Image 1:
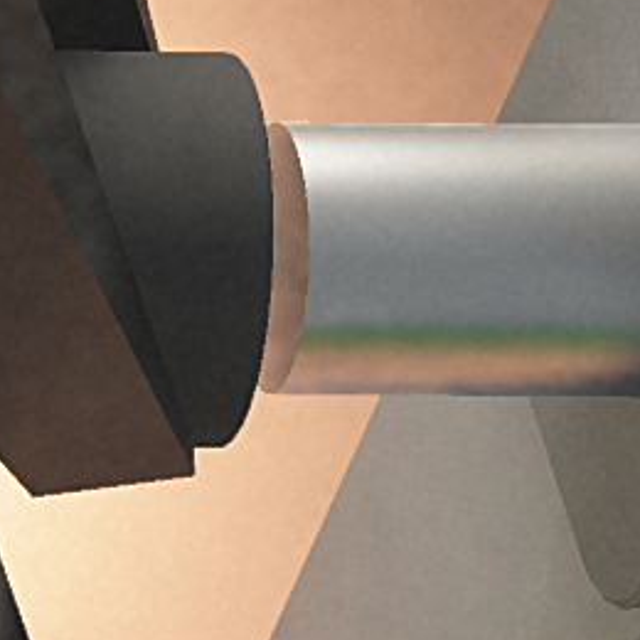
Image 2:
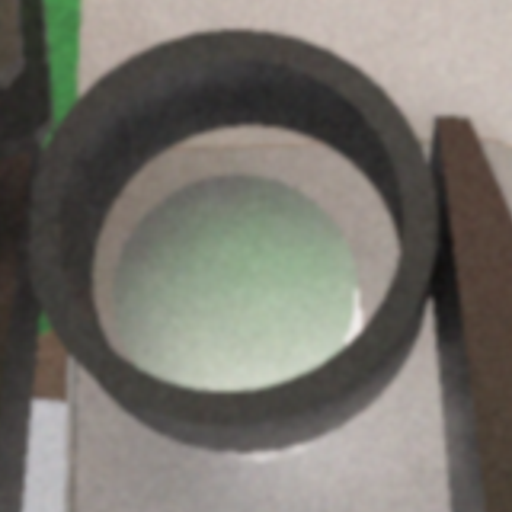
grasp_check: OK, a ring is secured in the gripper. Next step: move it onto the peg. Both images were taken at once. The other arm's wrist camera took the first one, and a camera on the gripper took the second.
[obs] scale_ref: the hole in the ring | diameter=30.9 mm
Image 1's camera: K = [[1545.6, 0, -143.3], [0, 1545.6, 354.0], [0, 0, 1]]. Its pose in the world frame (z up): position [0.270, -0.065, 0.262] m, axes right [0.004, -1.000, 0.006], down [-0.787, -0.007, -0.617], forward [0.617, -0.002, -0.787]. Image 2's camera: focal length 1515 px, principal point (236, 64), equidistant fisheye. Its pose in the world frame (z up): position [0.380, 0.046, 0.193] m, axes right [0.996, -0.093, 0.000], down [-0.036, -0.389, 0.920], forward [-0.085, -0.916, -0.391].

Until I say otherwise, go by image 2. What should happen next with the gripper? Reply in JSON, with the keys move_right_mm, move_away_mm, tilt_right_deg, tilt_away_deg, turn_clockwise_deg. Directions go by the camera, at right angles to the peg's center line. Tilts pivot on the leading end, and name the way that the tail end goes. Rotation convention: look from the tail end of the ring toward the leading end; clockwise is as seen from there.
{"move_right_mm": -1.8, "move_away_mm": -0.3, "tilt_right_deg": 0, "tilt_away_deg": 0, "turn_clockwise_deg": 0}
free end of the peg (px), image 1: (269, 259)
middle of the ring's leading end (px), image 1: (221, 252)
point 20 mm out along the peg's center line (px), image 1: (54, 257)
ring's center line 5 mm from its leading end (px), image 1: (167, 251)
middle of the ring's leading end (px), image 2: (246, 271)
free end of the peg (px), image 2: (234, 290)
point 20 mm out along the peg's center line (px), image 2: (213, 235)
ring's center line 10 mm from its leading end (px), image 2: (236, 243)
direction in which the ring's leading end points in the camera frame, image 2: [0.09, 0.39, 0.92]
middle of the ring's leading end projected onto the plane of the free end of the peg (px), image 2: (249, 281)
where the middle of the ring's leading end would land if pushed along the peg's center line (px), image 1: (265, 252)
